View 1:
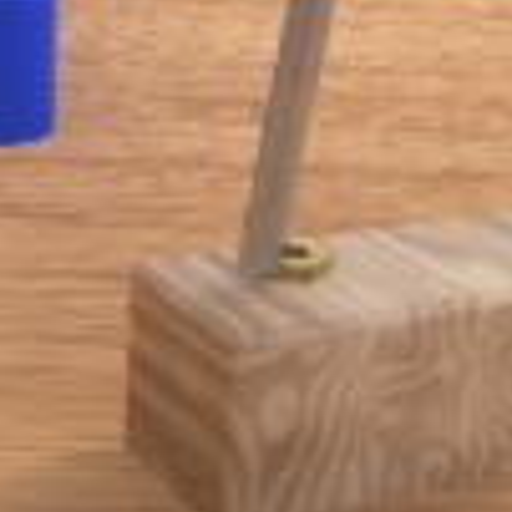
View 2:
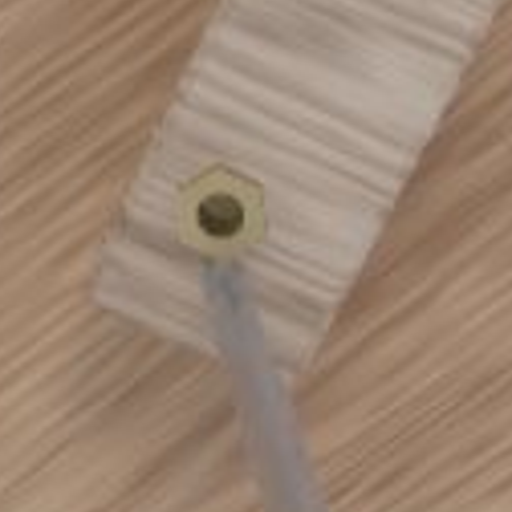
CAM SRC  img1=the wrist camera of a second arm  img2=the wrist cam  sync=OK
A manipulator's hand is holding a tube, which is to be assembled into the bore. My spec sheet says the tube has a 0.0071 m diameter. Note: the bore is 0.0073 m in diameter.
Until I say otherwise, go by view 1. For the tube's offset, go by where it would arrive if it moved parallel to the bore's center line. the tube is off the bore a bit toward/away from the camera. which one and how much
toward, 9.1 mm
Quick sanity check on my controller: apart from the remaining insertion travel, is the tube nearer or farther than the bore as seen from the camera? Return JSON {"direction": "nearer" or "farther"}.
{"direction": "nearer"}
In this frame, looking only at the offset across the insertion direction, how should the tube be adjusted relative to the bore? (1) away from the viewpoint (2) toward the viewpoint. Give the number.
1
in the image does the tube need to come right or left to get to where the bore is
right
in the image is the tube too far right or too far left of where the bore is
too far left
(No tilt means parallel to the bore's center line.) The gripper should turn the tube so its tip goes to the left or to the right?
So the tip goes to the right.
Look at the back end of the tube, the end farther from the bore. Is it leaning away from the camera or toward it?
Toward it
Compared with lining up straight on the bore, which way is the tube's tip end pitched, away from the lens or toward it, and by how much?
Away from the lens, 6°
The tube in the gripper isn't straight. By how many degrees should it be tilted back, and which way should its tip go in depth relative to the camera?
6°, tip toward the camera
